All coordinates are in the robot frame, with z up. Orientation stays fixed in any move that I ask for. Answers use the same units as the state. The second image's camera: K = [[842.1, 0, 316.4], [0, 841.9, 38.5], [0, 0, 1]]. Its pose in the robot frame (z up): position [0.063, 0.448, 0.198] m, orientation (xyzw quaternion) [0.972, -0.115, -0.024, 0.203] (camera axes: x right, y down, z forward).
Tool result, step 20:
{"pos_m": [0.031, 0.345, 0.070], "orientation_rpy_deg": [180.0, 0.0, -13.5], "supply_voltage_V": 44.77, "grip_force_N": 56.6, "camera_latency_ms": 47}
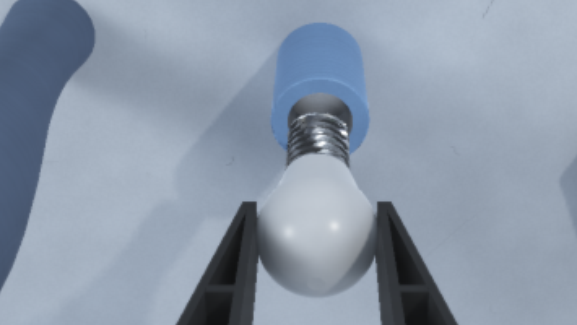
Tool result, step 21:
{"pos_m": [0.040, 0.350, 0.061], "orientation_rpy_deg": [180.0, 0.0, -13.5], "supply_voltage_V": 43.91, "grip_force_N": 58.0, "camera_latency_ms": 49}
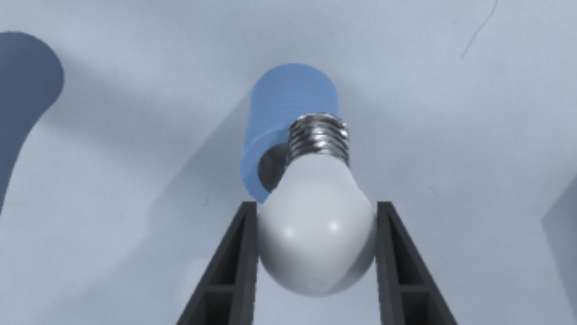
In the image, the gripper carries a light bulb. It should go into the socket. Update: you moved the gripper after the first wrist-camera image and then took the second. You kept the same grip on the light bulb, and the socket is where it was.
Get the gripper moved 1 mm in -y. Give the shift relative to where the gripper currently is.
[0.000, -0.001, 0.000]
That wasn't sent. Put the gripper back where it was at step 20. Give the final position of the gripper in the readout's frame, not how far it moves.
[0.031, 0.345, 0.070]
